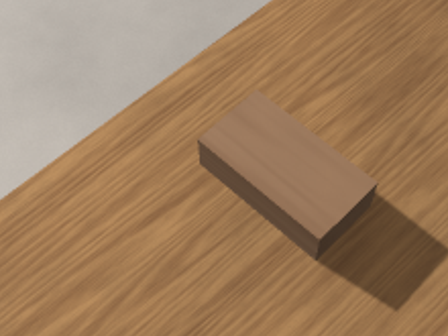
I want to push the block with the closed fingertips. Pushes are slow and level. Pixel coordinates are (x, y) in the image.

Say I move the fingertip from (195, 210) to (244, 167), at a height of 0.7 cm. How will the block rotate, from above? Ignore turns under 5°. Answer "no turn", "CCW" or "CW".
CW
